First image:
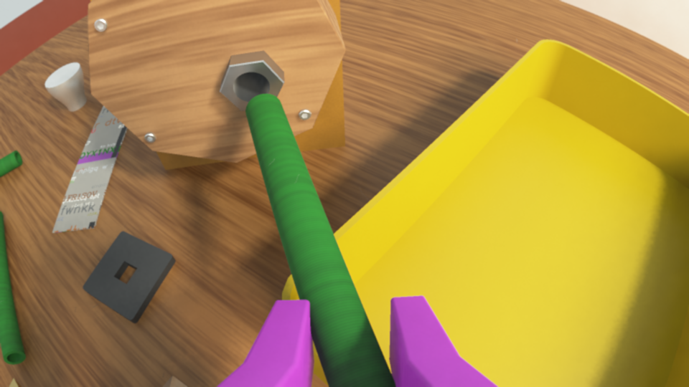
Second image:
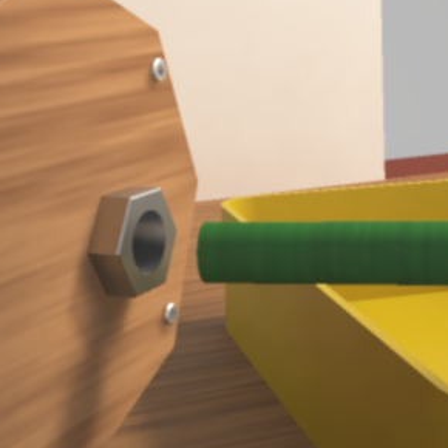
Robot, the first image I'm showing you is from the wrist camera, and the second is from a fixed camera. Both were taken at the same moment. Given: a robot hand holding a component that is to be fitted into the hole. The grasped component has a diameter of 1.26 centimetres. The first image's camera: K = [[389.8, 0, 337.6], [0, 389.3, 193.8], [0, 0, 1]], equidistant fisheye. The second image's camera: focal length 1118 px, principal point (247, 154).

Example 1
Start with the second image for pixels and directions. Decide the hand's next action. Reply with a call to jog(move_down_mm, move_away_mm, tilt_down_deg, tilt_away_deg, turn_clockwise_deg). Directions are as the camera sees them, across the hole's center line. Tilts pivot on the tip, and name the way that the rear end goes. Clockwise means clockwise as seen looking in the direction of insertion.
jog(-1.2, -4.7, 4, -11, 0)
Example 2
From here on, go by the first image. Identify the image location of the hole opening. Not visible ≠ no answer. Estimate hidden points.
(251, 87)
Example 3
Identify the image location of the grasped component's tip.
(263, 109)
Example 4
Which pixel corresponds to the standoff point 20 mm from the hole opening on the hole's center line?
(249, 122)
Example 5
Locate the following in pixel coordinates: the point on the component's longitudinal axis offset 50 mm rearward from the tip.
(301, 221)
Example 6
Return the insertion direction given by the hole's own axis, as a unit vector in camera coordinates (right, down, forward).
[-0.12, -0.77, 0.63]
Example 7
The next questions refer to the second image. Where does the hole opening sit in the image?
(149, 242)
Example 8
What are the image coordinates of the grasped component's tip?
(205, 252)
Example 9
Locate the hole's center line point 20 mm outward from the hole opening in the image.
(235, 248)
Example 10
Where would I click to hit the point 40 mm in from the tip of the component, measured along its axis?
(400, 253)
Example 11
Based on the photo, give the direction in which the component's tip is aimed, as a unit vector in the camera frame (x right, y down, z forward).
[-0.97, 0.02, 0.26]
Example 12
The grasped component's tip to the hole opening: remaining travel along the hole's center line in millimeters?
10.8 mm
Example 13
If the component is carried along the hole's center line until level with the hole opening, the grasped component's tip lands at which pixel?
(160, 248)
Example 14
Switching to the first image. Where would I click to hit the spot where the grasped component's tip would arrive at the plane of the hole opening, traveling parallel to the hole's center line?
(264, 91)
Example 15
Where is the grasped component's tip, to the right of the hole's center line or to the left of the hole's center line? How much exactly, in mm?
Right, 4.7 mm
